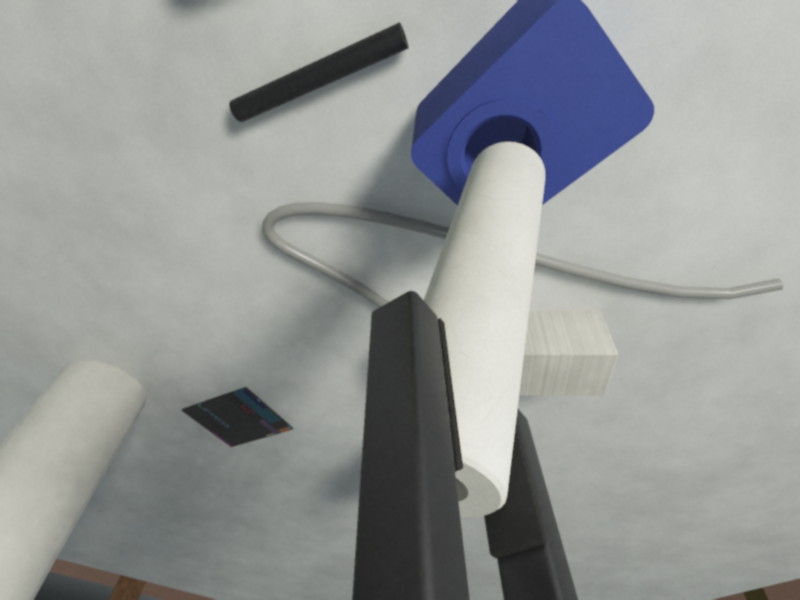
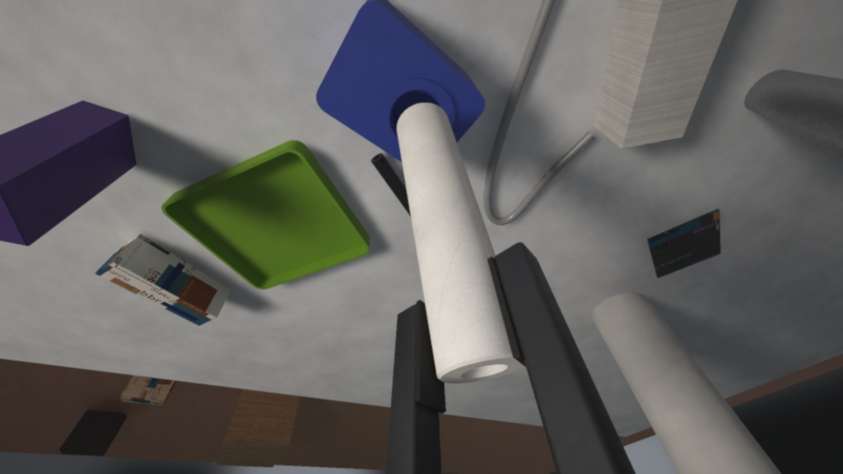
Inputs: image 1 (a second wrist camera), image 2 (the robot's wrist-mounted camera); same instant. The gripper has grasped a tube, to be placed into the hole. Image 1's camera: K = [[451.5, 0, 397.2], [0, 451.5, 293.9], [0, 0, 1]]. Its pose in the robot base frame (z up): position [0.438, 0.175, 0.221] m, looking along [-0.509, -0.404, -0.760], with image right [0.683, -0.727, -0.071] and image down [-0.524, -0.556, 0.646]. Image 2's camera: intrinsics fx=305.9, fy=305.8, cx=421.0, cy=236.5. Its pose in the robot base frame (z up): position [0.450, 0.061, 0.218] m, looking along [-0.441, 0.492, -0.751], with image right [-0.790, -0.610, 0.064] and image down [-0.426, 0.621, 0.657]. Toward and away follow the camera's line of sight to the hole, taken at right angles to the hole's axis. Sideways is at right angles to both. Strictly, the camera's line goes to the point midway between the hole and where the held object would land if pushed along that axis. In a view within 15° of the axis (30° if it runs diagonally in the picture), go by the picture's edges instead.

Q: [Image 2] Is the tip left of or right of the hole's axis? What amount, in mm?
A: Right, 2.1 mm
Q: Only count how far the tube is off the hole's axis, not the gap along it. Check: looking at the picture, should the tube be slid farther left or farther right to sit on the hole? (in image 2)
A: Farther left
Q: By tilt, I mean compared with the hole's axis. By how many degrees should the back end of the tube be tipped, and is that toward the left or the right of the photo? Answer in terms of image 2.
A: 3°, toward the left.
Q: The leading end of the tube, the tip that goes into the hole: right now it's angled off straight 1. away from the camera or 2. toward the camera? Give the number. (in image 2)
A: 2
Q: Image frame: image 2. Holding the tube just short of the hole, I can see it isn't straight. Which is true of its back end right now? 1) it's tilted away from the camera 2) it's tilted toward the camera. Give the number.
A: 1
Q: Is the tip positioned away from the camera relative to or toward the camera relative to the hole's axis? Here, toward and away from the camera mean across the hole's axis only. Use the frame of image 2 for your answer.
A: Toward
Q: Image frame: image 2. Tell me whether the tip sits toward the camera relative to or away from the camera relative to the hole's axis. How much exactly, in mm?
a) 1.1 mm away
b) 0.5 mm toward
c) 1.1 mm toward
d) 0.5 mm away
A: c
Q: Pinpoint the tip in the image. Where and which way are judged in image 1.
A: [506, 177]
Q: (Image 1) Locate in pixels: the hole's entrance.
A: [500, 155]
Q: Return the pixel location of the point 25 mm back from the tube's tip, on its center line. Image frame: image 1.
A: [498, 213]
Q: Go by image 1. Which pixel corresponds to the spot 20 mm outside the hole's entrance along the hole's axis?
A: [506, 178]
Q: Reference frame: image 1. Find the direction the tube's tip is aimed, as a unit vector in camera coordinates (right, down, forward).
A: [0.28, -0.67, 0.69]
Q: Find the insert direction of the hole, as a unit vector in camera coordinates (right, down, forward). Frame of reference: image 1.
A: [0.07, -0.65, 0.76]
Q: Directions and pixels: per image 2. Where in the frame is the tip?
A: [422, 127]
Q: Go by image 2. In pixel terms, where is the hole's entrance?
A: [417, 119]
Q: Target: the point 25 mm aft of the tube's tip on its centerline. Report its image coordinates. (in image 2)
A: [430, 159]
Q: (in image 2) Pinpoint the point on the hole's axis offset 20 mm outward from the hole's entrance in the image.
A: [419, 134]
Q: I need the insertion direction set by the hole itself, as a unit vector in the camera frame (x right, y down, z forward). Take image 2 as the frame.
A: [-0.06, -0.66, 0.75]
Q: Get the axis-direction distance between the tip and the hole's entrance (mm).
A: 14.9 mm
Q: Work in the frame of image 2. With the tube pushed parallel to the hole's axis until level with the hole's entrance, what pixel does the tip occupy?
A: [421, 117]
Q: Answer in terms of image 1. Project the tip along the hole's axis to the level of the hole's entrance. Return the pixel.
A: [502, 160]
